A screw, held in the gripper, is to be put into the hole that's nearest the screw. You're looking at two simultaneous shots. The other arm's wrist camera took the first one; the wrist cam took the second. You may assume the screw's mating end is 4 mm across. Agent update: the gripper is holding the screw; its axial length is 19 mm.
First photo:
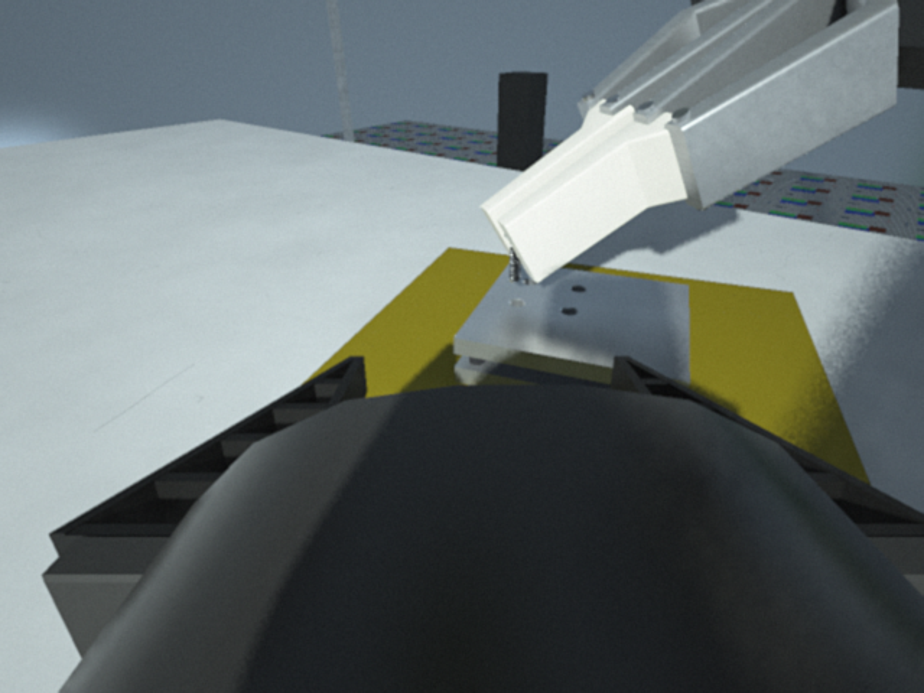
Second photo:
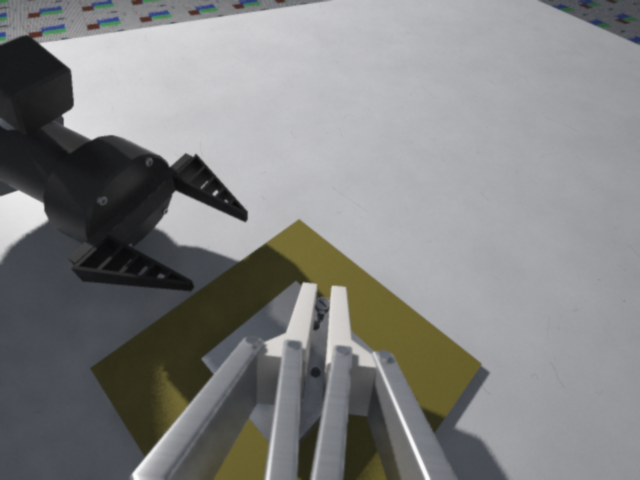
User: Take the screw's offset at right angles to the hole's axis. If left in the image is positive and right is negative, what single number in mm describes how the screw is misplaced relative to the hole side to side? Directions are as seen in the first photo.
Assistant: +1.2 mm
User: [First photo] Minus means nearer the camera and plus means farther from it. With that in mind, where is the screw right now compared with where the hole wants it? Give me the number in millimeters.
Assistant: +1.8 mm
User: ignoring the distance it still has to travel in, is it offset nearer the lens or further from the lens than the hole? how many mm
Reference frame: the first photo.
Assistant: further from the lens, 1.8 mm
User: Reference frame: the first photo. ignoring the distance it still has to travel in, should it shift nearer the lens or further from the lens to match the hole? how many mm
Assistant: nearer the lens, 1.8 mm
